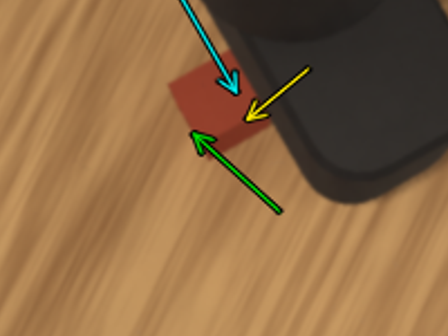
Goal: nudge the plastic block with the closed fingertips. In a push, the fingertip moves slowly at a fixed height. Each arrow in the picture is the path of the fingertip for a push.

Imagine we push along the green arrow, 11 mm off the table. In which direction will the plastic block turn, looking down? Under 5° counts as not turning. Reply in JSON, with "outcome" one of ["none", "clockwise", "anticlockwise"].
{"outcome": "clockwise"}
